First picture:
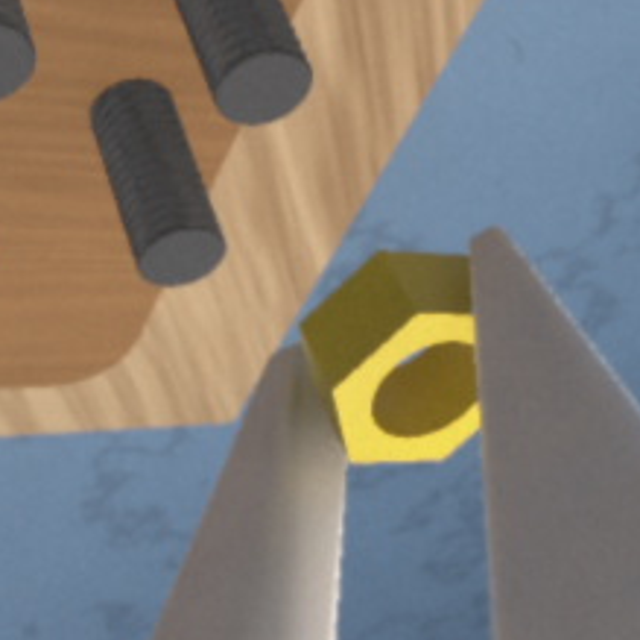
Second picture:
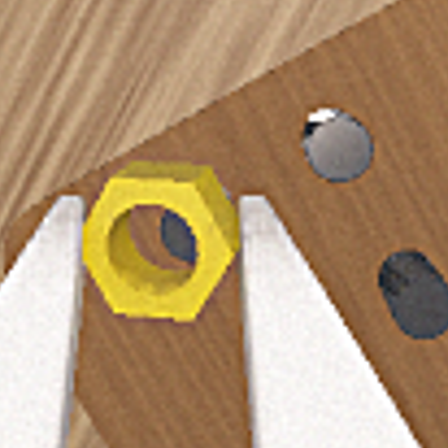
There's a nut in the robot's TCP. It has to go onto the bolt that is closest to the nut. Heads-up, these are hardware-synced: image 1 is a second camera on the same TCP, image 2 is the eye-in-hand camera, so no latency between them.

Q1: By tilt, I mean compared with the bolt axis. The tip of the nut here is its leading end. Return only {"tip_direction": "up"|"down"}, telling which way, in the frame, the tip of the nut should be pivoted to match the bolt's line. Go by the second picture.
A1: {"tip_direction": "down"}

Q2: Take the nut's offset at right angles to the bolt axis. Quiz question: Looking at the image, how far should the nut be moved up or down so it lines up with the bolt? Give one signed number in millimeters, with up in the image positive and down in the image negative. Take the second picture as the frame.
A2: -6 mm

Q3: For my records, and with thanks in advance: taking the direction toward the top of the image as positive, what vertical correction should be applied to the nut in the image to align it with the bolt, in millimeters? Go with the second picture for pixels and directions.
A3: -6 mm

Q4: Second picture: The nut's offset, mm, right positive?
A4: -1 mm

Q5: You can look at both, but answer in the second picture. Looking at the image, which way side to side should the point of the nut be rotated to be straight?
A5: Left
